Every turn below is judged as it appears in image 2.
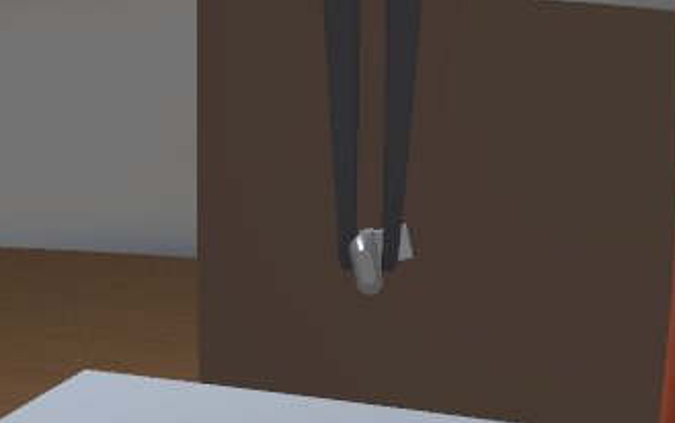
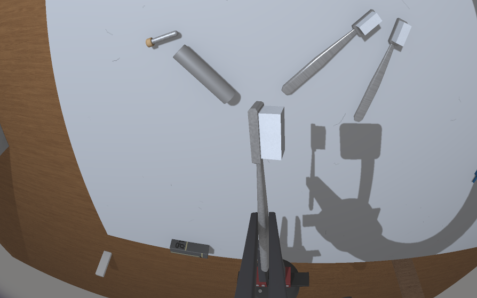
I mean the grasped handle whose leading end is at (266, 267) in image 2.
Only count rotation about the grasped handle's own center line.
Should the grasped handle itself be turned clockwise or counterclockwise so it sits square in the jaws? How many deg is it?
13° counterclockwise

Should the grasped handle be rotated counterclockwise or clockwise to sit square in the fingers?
Counterclockwise

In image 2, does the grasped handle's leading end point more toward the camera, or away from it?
Away
